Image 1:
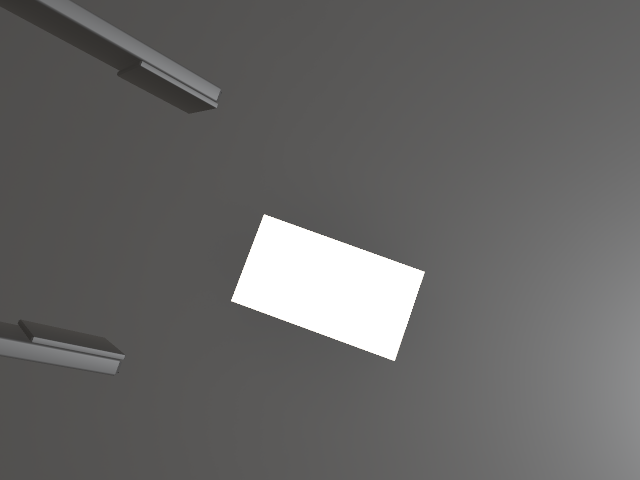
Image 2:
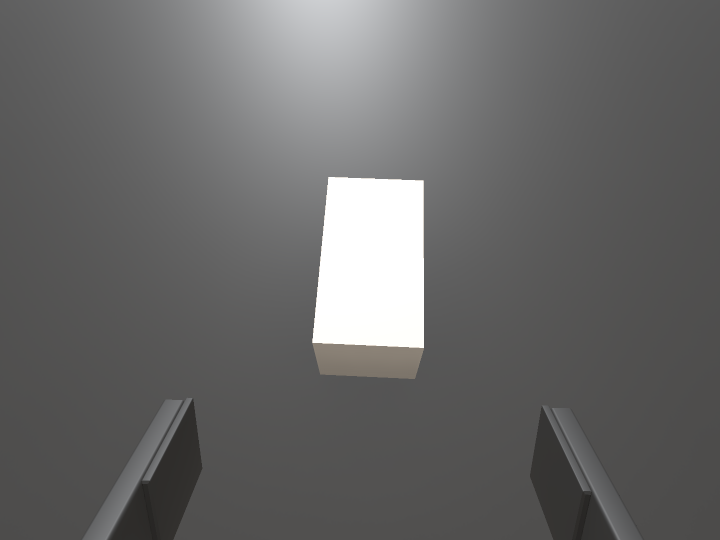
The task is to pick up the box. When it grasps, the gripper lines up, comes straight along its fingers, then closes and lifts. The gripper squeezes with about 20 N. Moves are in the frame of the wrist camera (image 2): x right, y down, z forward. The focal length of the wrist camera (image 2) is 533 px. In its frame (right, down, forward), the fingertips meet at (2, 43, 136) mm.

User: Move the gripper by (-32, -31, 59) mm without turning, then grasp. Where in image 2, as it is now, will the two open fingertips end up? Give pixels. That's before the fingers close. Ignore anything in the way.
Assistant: (160, 300) and (394, 304)

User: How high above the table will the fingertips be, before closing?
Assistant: 10 mm

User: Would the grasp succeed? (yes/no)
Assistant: no
